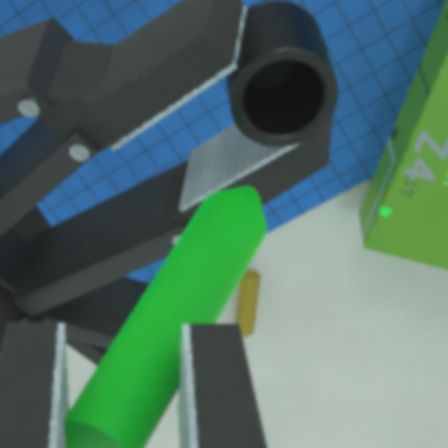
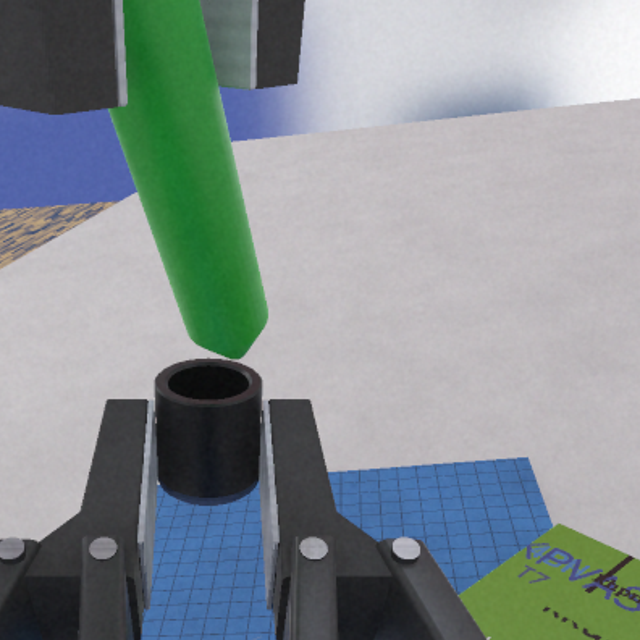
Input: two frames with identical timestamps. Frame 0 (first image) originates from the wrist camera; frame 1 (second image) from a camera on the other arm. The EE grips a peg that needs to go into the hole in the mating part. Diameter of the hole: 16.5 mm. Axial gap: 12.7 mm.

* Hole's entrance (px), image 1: (284, 100)
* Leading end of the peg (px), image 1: (249, 193)
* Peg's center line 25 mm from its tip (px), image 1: (200, 274)
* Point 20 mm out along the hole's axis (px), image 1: (296, 154)
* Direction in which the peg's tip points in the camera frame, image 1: [0.44, -0.73, 0.53]
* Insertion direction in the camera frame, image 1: [-0.01, -0.72, 0.70]
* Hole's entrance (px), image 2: (208, 380)
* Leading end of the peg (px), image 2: (236, 351)
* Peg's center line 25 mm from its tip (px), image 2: (205, 244)
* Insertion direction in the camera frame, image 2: [0.00, 0.85, 0.52]
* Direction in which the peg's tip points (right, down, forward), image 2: [0.22, 0.54, 0.81]
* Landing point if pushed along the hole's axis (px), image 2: (235, 414)
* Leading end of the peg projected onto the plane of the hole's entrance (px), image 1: (244, 159)

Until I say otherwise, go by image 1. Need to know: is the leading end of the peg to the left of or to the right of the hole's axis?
Left

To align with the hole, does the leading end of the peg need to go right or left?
Right

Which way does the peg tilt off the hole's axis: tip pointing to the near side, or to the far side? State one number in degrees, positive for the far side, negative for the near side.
0

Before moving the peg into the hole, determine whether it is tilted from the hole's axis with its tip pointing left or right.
Right

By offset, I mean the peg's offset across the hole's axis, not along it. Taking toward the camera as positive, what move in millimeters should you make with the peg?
11.4 mm

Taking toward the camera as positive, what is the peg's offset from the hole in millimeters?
-11.4 mm
